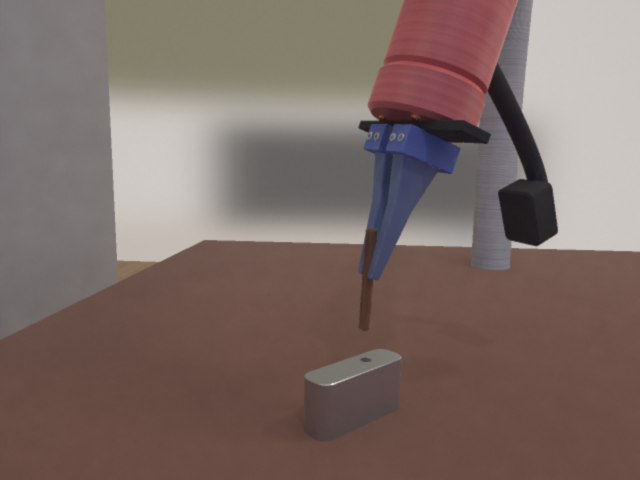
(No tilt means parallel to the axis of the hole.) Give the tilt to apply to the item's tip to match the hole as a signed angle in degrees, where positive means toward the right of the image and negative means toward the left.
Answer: +2.7°
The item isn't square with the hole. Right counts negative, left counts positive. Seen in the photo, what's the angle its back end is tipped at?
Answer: -2.7°
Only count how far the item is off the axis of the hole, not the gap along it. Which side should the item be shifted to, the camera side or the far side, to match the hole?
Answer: The camera side, 2.8 mm.
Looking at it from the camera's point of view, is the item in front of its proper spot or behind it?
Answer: behind
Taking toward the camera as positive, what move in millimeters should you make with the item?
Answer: 2.8 mm
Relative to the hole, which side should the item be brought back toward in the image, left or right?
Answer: Right
